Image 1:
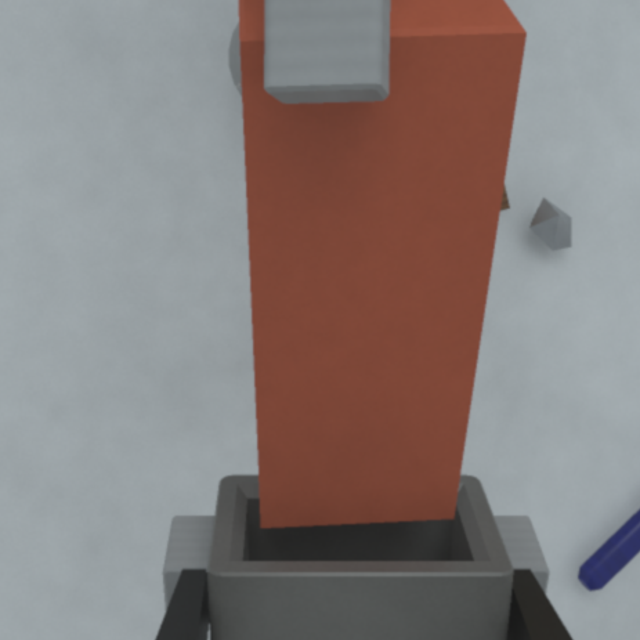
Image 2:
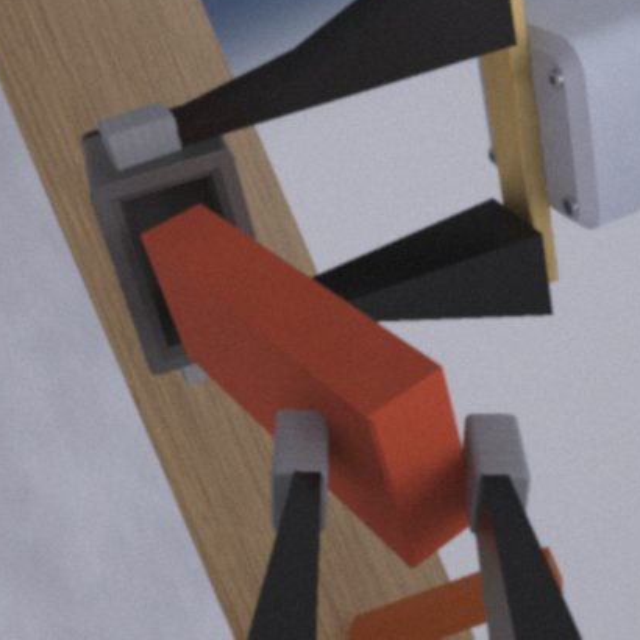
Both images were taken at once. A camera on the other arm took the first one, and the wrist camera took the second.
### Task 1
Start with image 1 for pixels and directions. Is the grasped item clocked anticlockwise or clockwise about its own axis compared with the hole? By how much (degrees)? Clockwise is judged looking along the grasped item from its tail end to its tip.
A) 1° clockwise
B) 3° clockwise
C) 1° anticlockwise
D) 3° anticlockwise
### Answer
D
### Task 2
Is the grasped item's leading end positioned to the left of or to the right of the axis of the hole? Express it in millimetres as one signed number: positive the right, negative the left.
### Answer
-0.5
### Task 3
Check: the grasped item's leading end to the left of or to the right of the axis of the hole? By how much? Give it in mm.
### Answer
0.5 mm left
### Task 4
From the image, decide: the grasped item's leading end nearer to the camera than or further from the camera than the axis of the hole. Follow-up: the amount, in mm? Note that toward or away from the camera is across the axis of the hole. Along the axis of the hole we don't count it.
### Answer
0.4 mm further
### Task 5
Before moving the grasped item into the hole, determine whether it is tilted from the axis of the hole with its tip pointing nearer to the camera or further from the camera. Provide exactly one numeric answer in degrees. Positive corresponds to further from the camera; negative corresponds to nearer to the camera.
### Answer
17
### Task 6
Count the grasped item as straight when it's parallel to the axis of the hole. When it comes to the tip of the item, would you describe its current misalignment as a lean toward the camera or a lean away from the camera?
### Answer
Away
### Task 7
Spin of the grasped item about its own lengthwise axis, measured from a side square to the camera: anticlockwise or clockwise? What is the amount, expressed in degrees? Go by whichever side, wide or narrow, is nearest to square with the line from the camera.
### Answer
8° anticlockwise
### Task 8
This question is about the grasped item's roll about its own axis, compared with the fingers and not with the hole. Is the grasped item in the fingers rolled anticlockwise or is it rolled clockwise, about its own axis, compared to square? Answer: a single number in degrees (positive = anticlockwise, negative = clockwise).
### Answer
18
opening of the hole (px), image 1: [354, 519]
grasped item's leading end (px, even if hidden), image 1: [352, 493]
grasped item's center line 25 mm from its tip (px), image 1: [358, 385]
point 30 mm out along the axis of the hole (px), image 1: [359, 360]
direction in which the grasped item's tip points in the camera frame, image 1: [0.01, 0.79, 0.61]
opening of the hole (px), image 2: [190, 267]
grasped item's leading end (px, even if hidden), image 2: [192, 279]
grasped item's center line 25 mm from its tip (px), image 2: [247, 324]
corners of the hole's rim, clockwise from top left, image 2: [120, 205], [213, 177], [255, 323], [168, 352]
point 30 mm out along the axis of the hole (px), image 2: [212, 336]
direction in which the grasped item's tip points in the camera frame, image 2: [-0.56, -0.27, 0.78]
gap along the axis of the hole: 5.0 mm
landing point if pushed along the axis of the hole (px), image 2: [189, 269]
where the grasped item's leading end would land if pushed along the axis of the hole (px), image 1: [352, 517]
